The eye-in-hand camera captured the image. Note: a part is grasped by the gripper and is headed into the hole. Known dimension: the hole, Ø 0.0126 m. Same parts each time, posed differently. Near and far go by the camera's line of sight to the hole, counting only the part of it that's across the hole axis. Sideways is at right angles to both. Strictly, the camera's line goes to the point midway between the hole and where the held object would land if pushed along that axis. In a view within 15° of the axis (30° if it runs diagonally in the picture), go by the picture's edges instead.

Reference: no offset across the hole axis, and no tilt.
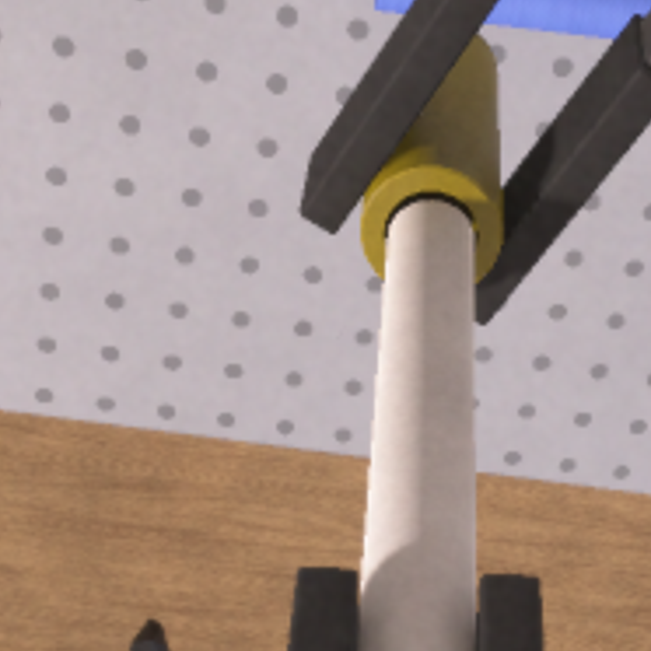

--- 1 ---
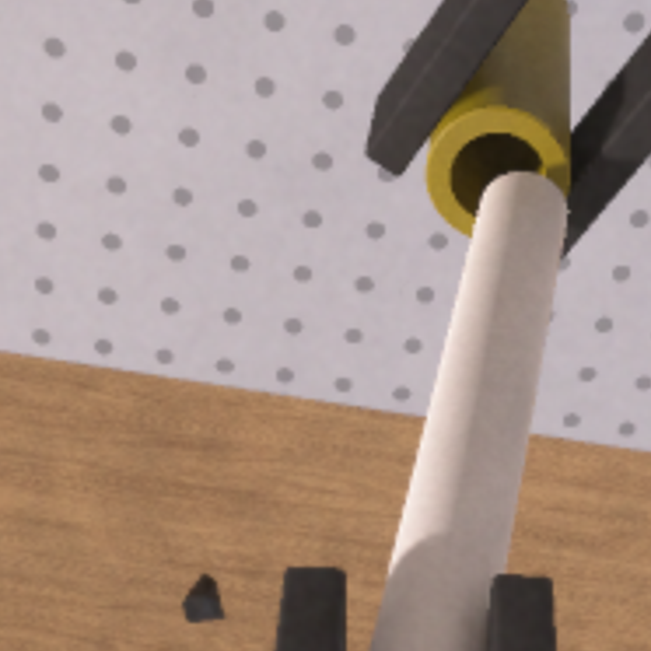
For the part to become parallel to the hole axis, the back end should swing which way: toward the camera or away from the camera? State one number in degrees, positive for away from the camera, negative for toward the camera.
-2
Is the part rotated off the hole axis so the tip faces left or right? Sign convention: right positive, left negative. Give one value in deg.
5
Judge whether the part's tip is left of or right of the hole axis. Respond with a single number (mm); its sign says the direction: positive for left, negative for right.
-3.7
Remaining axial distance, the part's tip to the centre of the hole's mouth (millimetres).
3.1 mm

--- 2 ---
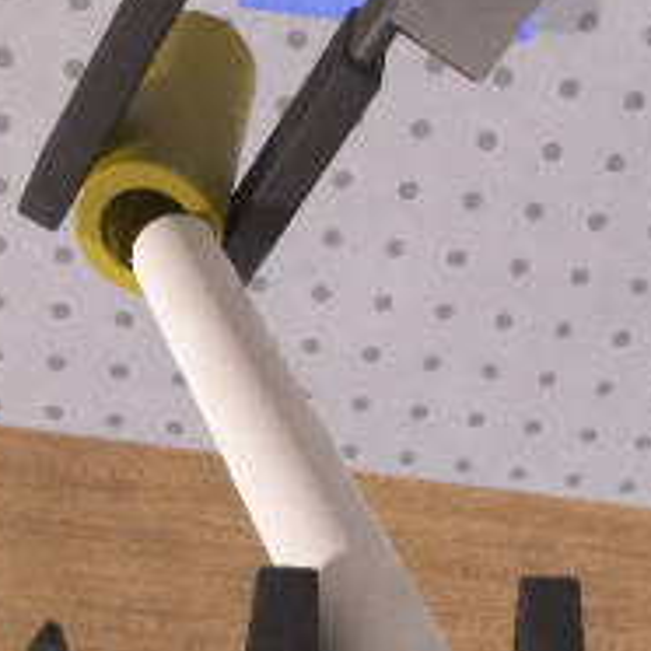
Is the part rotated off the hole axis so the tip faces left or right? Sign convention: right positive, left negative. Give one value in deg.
-20
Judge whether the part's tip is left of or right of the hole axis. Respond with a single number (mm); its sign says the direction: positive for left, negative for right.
-3.9
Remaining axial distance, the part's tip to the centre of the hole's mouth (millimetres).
2.0 mm

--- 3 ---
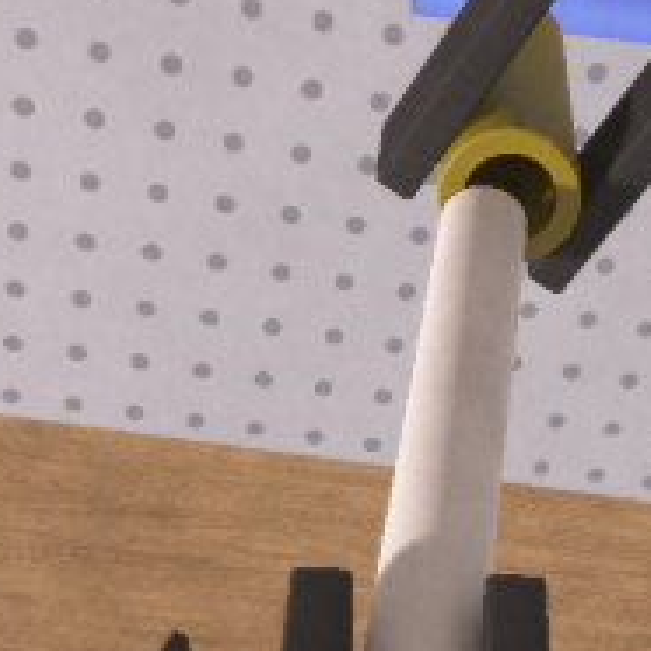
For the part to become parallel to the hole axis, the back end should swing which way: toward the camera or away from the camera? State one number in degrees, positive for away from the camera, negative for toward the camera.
-3
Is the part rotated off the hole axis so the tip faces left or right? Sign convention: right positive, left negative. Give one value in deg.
4
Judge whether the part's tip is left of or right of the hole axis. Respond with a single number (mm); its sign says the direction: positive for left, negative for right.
3.4
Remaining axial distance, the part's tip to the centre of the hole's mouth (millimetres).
2.4 mm
